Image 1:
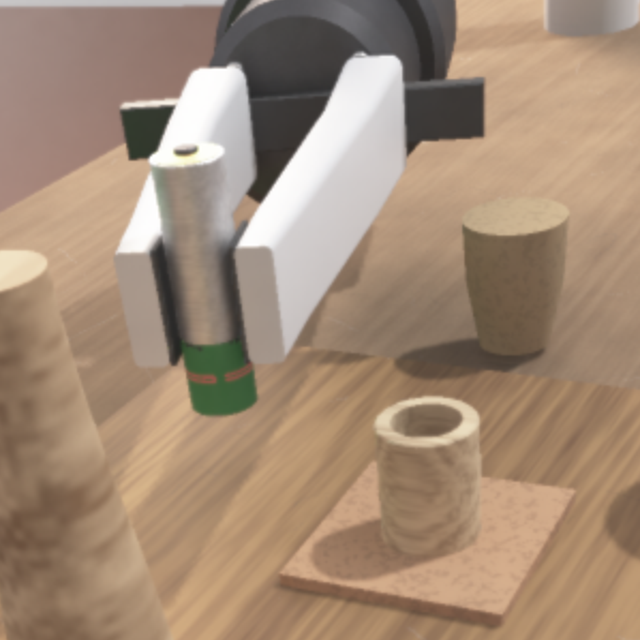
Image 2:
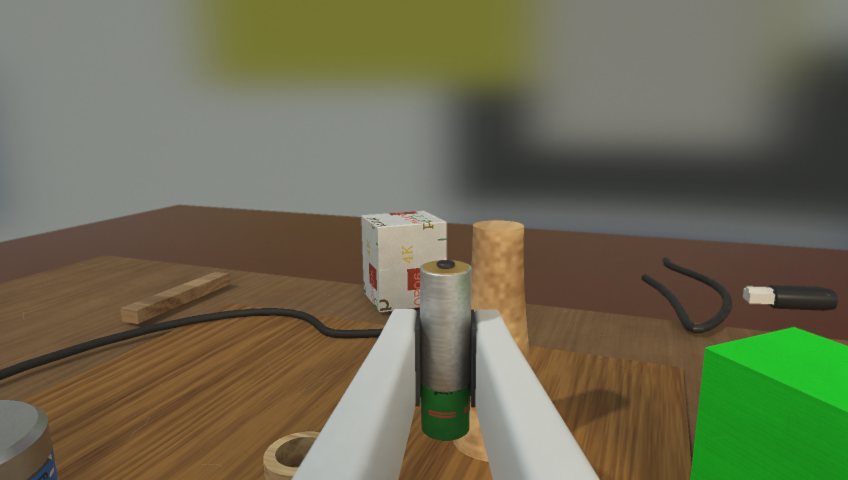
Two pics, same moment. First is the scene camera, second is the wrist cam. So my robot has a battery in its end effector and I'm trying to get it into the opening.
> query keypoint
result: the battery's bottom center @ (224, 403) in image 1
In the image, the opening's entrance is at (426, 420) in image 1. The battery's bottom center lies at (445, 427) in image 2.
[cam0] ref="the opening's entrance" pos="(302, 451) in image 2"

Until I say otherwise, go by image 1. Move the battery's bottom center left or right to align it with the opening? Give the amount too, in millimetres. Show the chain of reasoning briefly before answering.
Bottom at (224, 403), opening at (426, 420)
Gap along the axis ≈ 6.6 mm
Pushed straight in, it lands at (229, 431)
Its miss has a component of 196.9 px left
Scale that way ≈ 4.66 px/mm
Offset = 196.9 / 4.66 = 42.3 mm
=> 42.3 mm right

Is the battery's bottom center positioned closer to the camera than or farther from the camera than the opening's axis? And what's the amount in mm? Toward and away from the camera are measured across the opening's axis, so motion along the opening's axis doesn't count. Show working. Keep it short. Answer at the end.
Image 1: bottom at (224, 403), opening at (426, 420)
Image 2: bottom at (445, 427), opening at (302, 451)
Let g be the gap along the axis, d the offset away from image 1's camera, and s the offset to the right in image 1
s ≈ -42.3 mm
In image 1 it looks 6.6 mm out along the axis: 0.89 g + 0.45 d + 0.04 s = 6.6
In image 2 it looks 0.9 mm out along the axis: 0.84 g - 0.53 d + 0.05 s = 0.9
Solving: g = 6.8 mm, d = 5.0 mm
=> 5.0 mm farther

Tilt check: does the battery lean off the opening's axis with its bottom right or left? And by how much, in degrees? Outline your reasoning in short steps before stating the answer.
Bottom at (224, 403)
50 mm back along its center line: (186, 153)
If it were straight, that would be at (185, 155)
The difference has a component of 0.7 px right
At about 5.31 px/mm, that's 0.7 / 5.31 = 0.1 mm
Its upper end leans asin(0.1 / 50) = 0° that way
=> 0°

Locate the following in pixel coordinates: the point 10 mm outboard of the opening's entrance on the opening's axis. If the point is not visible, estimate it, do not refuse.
(424, 376)

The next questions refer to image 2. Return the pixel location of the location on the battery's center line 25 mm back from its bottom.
(445, 350)

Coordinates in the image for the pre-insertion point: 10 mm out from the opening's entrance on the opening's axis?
(300, 421)

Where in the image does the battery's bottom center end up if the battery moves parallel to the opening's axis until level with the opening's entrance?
(445, 447)
